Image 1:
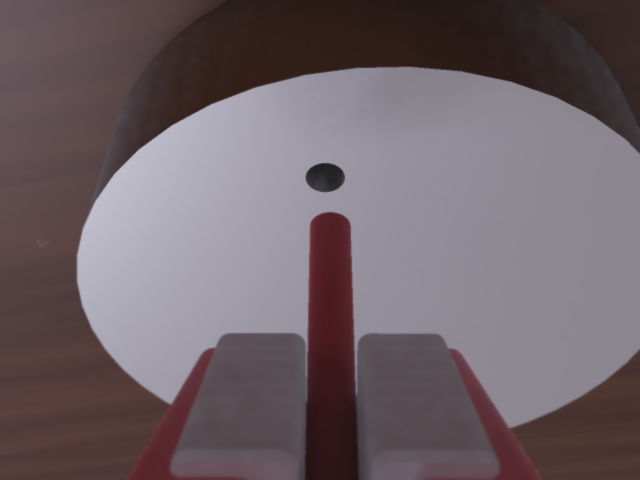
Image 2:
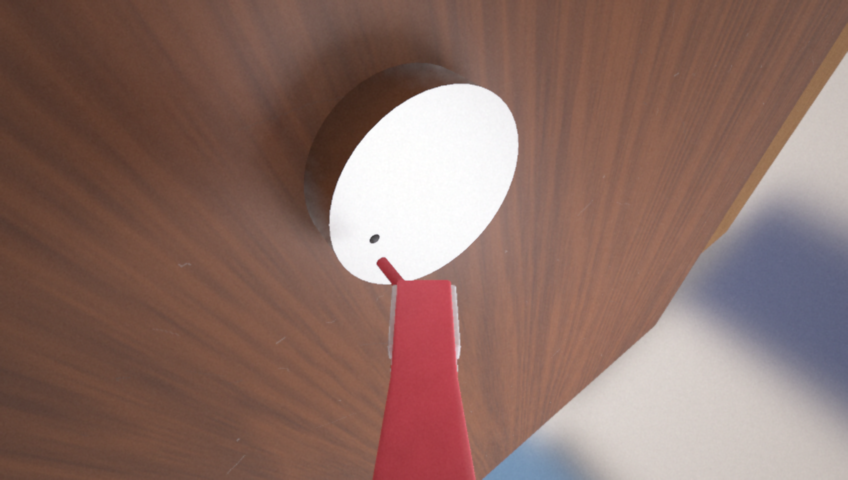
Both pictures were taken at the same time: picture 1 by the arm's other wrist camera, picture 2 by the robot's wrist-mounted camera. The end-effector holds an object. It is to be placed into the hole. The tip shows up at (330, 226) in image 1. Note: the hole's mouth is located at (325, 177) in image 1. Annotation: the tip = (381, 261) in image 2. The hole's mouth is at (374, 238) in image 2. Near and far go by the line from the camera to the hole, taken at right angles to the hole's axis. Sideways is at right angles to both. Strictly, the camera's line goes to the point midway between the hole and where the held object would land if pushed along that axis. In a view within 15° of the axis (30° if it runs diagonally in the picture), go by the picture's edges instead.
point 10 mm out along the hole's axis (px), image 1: (325, 238)
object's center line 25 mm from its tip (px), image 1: (331, 442)
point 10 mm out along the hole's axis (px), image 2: (388, 255)
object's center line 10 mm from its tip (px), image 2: (396, 280)
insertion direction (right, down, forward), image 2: [-0.56, -0.58, 0.60]
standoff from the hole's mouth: 11.7 mm
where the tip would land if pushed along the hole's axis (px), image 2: (365, 241)
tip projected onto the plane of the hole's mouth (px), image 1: (329, 154)
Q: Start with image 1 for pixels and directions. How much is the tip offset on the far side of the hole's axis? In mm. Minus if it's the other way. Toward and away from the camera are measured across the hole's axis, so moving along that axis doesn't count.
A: -3.7
